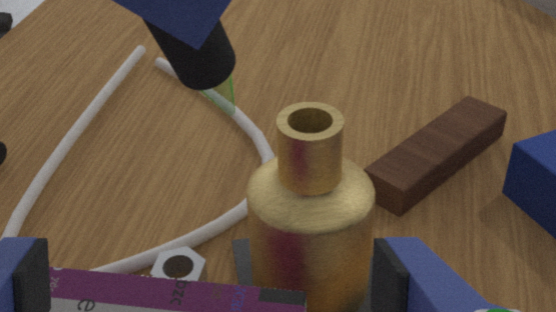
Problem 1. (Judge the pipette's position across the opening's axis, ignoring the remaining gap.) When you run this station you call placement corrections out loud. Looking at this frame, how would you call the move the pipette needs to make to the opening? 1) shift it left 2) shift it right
2
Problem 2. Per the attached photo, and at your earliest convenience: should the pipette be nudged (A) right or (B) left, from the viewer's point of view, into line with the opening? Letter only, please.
A
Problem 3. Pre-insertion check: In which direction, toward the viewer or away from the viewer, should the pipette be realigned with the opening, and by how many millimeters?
Away from the viewer, 31 mm
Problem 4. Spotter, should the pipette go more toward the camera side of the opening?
No
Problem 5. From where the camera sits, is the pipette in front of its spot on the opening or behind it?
in front
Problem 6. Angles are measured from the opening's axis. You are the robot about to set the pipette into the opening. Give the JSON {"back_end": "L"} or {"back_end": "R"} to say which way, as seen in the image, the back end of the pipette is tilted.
{"back_end": "L"}
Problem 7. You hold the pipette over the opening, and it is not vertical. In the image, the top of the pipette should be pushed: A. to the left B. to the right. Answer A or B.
B
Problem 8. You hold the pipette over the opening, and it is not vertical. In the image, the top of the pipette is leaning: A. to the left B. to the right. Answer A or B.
A
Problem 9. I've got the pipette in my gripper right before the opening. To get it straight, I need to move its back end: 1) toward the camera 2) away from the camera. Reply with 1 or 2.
2
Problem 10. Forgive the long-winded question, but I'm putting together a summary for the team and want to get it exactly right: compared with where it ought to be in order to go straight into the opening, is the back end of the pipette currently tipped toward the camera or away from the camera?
Toward
